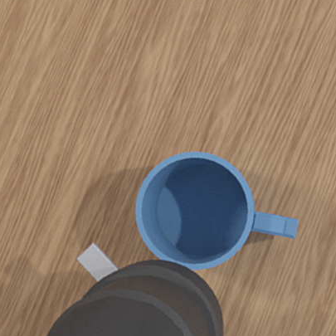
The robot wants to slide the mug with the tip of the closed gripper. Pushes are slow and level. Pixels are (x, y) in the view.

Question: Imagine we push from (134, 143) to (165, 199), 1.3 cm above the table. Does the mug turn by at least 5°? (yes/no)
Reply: yes
